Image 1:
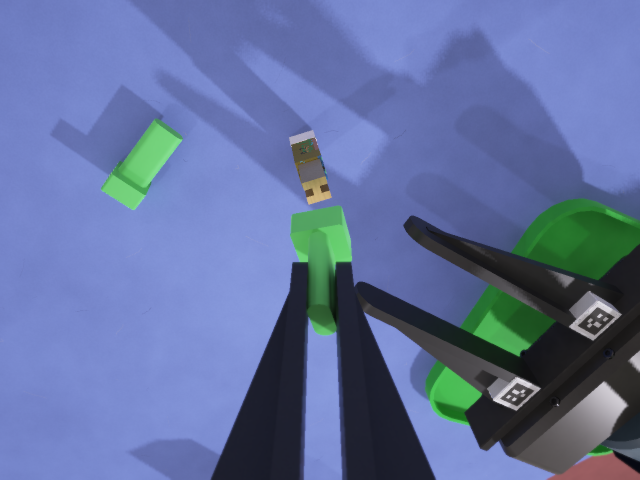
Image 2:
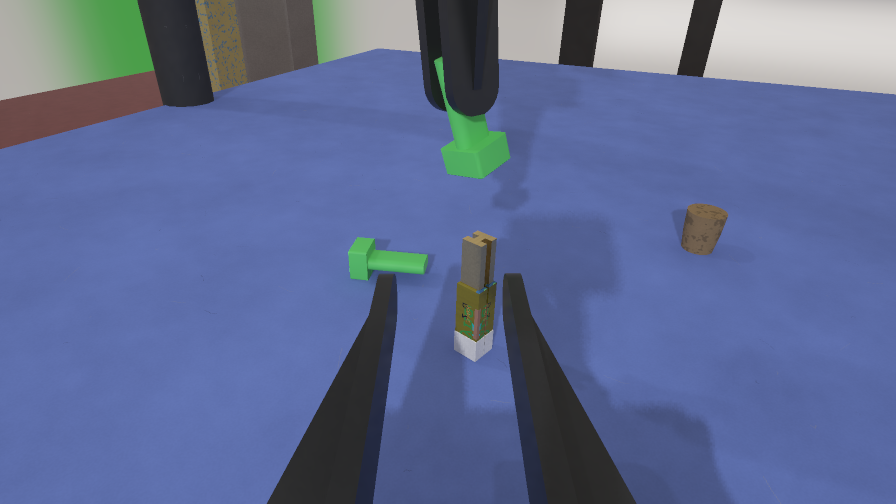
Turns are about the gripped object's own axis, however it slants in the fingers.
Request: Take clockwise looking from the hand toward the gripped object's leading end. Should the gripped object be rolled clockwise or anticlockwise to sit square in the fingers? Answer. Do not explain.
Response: Clockwise
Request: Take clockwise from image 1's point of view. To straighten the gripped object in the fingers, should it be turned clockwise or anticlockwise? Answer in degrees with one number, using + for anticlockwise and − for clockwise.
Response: -13.2
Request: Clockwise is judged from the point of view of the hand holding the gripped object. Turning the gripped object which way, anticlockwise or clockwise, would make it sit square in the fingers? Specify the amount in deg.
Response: Clockwise, 13.2°
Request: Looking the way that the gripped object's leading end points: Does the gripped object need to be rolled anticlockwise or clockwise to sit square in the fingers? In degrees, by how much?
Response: Clockwise, 13.2°
